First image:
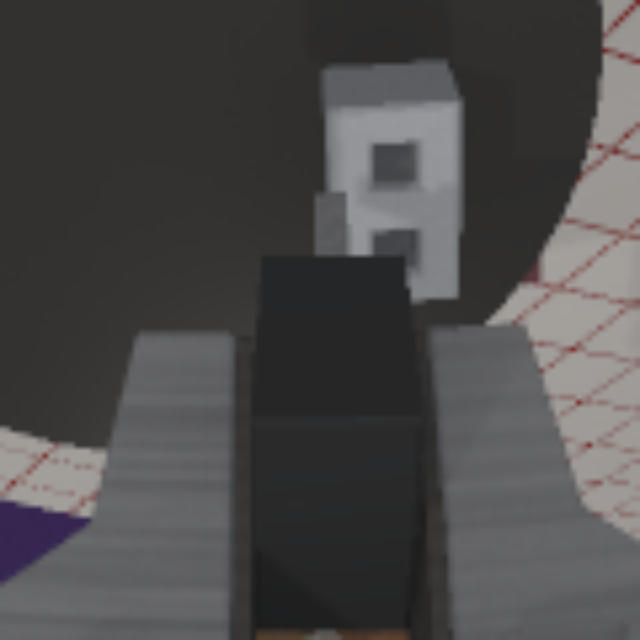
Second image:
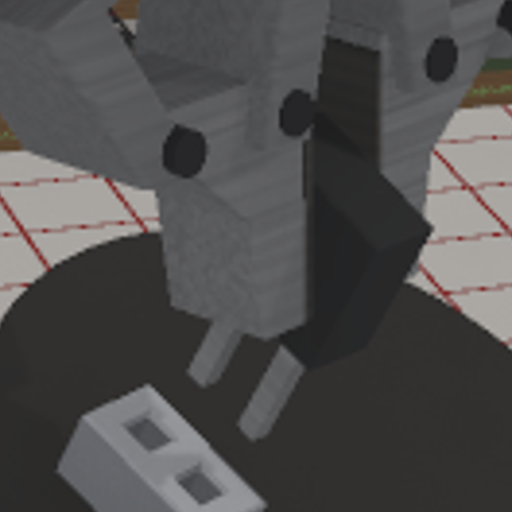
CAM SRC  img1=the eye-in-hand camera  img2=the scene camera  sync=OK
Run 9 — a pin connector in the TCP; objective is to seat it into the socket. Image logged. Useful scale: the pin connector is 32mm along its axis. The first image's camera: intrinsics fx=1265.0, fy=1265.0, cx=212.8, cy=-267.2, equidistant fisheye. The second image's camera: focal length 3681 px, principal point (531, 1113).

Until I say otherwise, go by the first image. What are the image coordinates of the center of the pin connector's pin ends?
(329, 252)
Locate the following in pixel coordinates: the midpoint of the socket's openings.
(396, 209)
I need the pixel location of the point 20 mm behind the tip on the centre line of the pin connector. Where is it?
(333, 407)
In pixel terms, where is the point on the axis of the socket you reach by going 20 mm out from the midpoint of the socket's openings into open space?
(425, 348)
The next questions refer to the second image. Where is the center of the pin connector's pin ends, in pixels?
(227, 403)
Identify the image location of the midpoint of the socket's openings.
(176, 458)
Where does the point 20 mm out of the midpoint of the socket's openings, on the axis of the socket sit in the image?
(243, 326)
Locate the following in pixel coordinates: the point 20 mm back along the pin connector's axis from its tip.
(301, 267)
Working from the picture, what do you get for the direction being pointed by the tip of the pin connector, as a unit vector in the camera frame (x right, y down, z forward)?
[-0.43, 0.55, 0.71]
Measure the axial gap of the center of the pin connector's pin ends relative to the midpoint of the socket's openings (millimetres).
5.5 mm
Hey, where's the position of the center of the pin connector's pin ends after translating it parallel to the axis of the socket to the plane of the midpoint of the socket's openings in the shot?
(209, 438)
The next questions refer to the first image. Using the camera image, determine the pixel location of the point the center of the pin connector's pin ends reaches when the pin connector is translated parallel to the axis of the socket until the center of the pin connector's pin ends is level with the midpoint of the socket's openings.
(326, 218)
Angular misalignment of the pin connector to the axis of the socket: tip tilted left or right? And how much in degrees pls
Right, 2°
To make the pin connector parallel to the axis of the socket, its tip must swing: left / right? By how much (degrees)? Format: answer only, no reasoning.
Left, 2°
